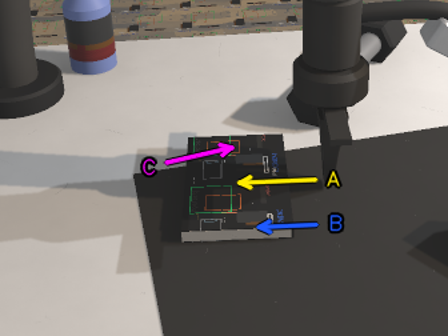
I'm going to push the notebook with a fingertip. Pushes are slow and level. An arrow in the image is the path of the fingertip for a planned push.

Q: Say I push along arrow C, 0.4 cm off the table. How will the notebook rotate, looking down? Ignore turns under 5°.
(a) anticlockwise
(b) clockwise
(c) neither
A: b
